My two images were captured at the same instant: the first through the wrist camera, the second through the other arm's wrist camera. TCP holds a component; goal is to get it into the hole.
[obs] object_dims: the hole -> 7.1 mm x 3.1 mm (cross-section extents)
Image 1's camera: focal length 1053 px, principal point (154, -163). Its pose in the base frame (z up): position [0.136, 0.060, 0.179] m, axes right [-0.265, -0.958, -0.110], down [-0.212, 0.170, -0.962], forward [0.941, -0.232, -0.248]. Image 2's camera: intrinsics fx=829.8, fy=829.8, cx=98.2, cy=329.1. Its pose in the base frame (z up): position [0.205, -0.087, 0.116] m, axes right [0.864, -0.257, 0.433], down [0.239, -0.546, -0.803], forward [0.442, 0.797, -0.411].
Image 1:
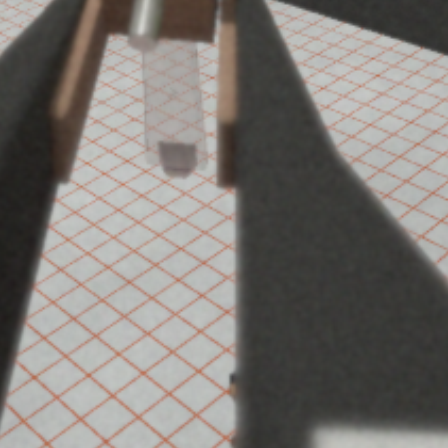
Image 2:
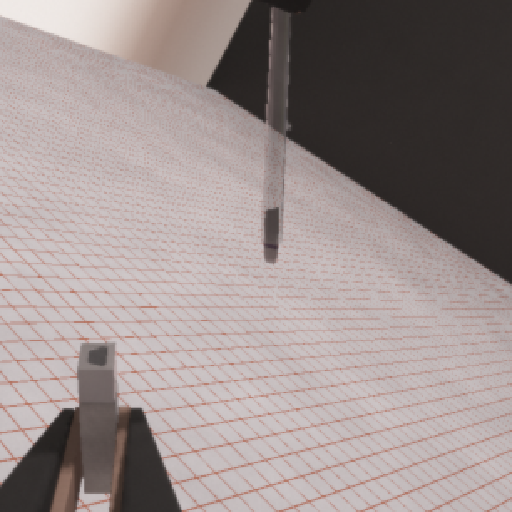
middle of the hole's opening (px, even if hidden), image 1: (272, 380)
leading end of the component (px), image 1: (177, 173)
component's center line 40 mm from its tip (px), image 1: (168, 31)
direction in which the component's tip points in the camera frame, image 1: [0.05, 0.72, 0.69]
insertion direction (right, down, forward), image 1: [0.15, 0.73, 0.67]
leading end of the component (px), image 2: (270, 258)
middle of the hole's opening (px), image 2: (97, 355)
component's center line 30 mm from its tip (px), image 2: (278, 78)
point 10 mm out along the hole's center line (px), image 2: (94, 299)
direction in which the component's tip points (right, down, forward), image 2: [0.06, 0.86, 0.50]
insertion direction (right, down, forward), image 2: [0.04, 0.91, 0.41]
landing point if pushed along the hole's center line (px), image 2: (267, 320)
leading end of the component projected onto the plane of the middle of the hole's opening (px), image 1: (186, 207)

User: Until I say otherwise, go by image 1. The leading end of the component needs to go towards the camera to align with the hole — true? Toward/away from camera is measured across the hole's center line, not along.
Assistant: yes

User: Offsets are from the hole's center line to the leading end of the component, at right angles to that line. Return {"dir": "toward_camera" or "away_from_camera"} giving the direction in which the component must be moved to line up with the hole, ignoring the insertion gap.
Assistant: {"dir": "toward_camera"}

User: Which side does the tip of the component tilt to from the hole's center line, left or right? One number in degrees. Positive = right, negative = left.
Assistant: -6

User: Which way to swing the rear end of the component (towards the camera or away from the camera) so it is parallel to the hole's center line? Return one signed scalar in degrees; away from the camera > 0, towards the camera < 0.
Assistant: 2

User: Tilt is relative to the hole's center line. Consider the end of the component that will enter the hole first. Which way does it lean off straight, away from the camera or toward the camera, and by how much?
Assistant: Away from the camera, 2°

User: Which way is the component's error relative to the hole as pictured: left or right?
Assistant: Left

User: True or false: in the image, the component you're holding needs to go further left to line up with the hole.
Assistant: False

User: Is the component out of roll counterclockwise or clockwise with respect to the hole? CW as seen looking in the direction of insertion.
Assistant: clockwise

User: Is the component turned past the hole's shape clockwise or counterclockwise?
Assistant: clockwise

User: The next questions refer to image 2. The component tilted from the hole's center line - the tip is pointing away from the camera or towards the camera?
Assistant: away

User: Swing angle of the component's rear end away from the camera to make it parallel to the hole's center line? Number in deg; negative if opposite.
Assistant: 6

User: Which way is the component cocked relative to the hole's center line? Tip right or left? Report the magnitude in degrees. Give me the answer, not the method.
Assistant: right, 1°

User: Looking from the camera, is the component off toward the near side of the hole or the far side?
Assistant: Far side

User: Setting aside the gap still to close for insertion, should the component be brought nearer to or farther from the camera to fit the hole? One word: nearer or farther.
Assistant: nearer
